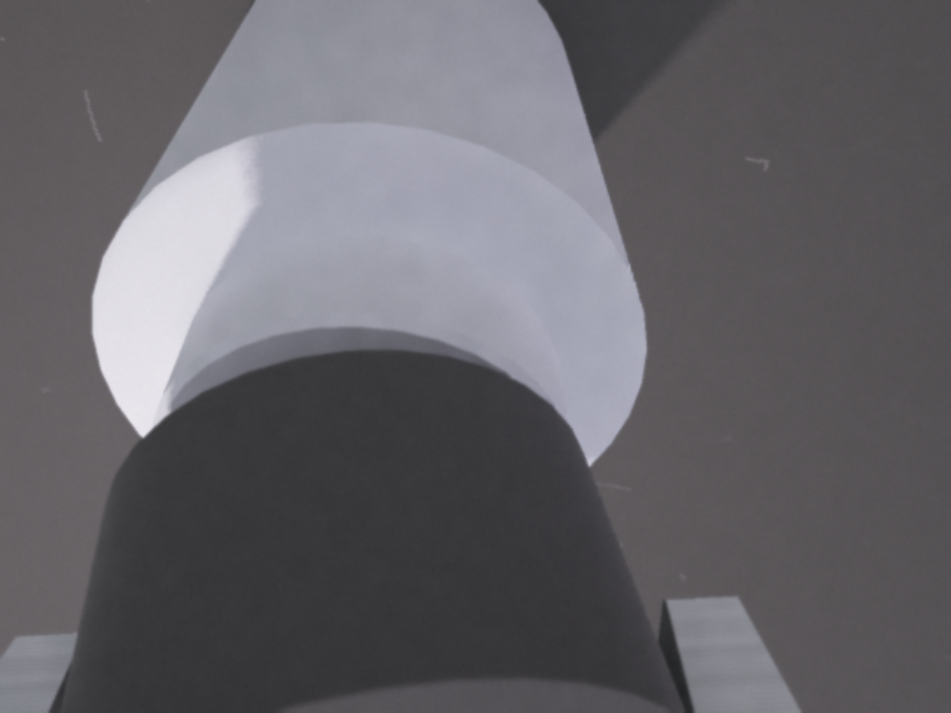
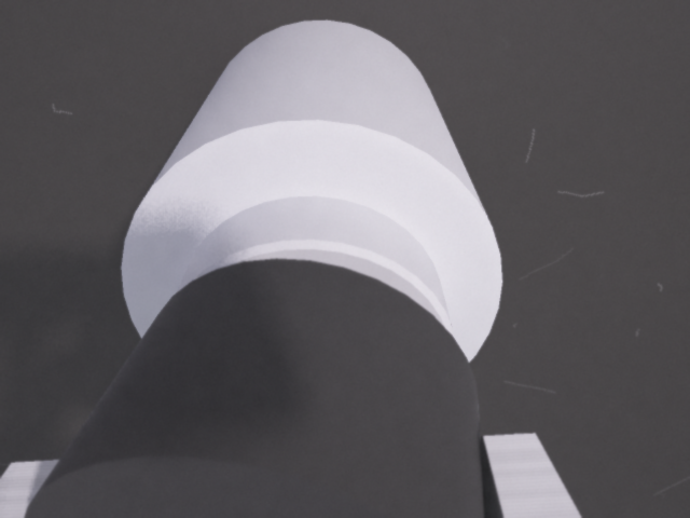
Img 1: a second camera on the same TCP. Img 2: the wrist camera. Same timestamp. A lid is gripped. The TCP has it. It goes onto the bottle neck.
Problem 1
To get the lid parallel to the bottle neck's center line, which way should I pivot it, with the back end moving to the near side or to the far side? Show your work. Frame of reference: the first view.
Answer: If it were straight, the lid would be seen about 54° from end-on
It's seen about 53° from end-on
Its back end leans 54 - 53 = 1° to the near side, so its leading end points to the far side
So: Far side
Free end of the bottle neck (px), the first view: (365, 481)
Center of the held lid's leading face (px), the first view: (360, 527)
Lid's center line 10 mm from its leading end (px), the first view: (368, 610)
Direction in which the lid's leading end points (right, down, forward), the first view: [-0.19, -0.65, 0.74]
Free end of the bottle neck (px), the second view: (309, 368)
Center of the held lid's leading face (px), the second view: (307, 396)
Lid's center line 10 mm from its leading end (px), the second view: (292, 451)
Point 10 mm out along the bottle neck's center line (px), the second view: (306, 416)
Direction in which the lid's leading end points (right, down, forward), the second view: [0.15, -0.55, 0.82]
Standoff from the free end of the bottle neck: 6.2 mm
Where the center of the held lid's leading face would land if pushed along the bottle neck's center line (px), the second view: (309, 367)
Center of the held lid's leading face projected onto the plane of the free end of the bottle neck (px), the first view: (365, 482)
